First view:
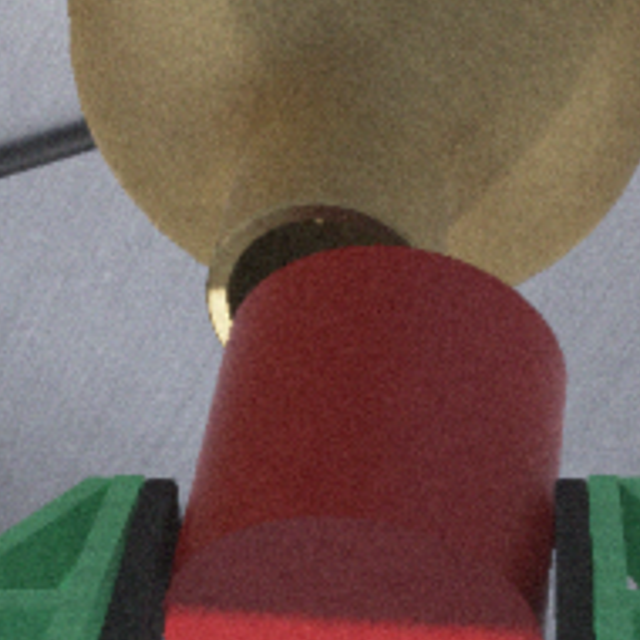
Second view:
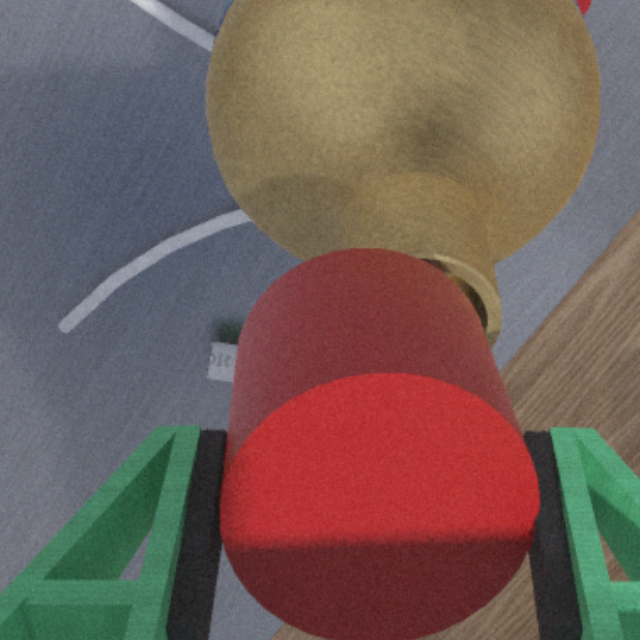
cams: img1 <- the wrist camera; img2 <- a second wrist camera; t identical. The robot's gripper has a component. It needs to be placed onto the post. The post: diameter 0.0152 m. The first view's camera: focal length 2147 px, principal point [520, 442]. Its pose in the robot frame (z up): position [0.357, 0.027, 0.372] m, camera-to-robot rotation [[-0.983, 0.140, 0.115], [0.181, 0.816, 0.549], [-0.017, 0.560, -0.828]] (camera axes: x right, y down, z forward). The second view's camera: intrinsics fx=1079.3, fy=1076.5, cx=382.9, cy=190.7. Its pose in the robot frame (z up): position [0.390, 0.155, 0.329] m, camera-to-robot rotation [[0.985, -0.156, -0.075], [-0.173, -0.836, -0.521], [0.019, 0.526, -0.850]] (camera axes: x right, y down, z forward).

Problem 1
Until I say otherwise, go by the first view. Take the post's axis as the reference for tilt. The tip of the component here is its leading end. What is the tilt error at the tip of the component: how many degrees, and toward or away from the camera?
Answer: 13° toward the camera

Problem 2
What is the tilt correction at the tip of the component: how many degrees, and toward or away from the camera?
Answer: 13° away from the camera
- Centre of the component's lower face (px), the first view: [396, 370]
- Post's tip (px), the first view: [322, 304]
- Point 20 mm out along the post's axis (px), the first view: [289, 483]
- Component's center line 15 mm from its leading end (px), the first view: [367, 554]
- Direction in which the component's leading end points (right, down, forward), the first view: [0.07, -0.73, 0.68]
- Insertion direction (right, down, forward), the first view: [0.02, -0.56, 0.83]
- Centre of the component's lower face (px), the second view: [362, 362]
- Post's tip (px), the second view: [419, 323]
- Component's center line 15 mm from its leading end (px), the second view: [374, 460]
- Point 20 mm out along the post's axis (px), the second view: [431, 491]
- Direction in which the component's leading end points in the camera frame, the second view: [-0.08, -0.33, 0.94]
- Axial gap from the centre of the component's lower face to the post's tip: 6.3 mm
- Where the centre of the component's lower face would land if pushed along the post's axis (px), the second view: [362, 315]
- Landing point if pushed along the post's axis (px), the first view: [403, 318]

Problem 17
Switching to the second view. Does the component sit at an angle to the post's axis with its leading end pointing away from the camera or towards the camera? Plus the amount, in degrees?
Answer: 13 degrees away

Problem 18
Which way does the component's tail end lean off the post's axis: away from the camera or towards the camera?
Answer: Towards
